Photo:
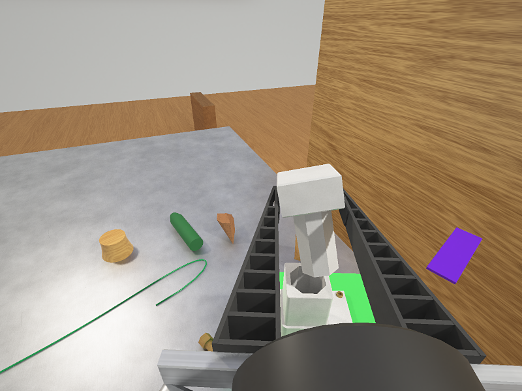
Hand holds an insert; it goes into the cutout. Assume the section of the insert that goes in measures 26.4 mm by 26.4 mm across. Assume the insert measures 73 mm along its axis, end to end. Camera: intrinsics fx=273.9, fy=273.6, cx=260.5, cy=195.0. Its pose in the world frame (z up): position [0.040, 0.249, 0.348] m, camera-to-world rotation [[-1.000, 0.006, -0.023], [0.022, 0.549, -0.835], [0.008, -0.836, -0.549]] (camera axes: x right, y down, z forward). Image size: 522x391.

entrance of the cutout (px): (307, 279)
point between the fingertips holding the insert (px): (307, 192)
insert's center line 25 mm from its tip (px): (315, 236)
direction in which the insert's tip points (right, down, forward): [0.19, 0.95, 0.26]
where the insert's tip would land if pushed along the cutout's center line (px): (317, 278)
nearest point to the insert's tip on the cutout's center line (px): (309, 267)
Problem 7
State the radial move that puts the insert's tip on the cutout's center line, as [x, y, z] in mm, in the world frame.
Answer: [7.7, 0.6, 0.0]
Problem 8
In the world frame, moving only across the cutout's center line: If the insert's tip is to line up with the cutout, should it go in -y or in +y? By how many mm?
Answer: 0.6 mm +y
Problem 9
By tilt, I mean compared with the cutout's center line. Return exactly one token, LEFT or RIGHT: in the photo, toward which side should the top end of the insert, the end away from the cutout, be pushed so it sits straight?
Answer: RIGHT
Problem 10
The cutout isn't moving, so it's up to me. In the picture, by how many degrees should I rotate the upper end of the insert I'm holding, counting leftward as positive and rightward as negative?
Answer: -15.7°
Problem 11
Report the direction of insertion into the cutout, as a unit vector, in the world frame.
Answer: [0.00, 0.00, -1.00]
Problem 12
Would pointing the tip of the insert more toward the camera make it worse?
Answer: Yes
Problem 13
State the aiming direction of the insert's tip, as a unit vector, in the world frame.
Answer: [-0.19, 0.30, -0.93]
